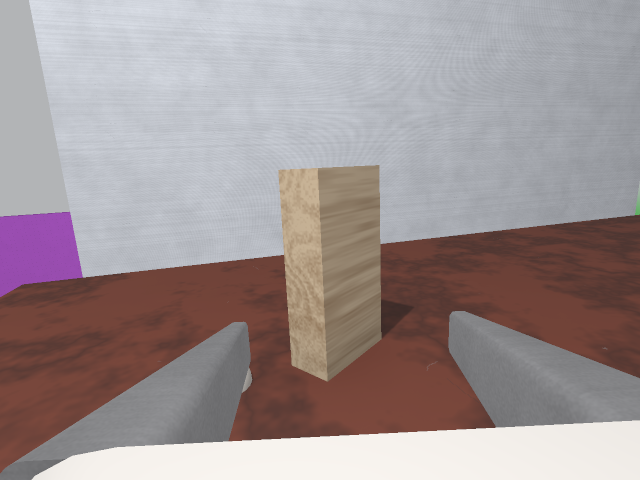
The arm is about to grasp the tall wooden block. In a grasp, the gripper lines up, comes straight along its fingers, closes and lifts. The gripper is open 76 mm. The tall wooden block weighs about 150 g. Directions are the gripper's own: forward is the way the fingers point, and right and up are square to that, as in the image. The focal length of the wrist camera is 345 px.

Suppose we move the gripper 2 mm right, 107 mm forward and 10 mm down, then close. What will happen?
It's held firmly, and lifts cleanly.
